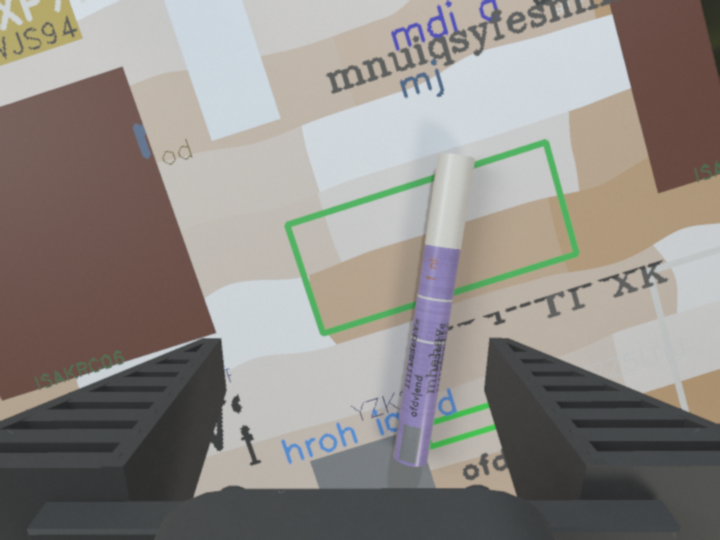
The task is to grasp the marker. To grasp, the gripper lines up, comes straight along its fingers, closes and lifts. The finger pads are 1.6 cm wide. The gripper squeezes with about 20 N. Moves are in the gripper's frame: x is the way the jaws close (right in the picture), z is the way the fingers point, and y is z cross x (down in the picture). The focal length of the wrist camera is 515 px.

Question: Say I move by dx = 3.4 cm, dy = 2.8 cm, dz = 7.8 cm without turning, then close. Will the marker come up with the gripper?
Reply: No

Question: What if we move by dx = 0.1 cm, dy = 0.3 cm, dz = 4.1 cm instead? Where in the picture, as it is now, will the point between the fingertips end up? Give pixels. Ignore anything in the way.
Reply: [359, 307]

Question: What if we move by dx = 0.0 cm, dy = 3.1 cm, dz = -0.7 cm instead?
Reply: [355, 478]

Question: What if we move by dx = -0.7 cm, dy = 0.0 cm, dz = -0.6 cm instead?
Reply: [326, 377]

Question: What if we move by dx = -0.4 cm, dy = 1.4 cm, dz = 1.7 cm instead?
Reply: [343, 376]
